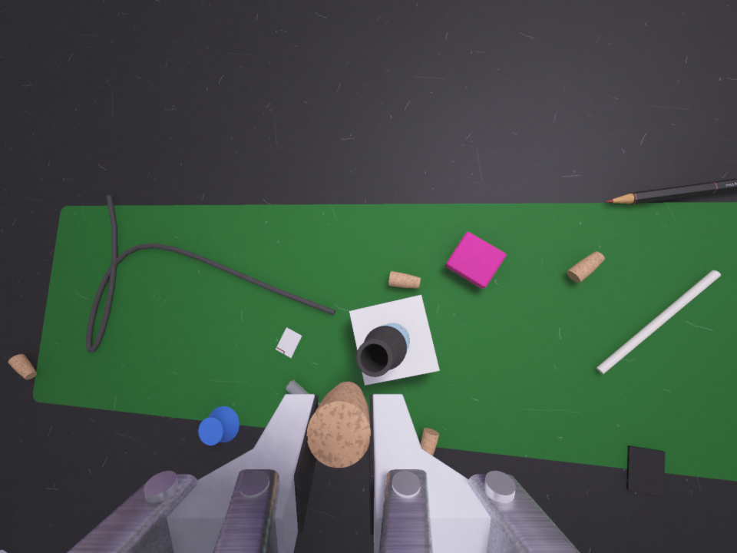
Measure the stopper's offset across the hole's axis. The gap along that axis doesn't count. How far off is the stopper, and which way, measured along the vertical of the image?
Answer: 3.7 mm toward the bottom

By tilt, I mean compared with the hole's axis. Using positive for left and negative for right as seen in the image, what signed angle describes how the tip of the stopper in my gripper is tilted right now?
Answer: 9°

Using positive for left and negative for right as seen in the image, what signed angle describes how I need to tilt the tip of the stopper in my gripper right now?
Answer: -9°
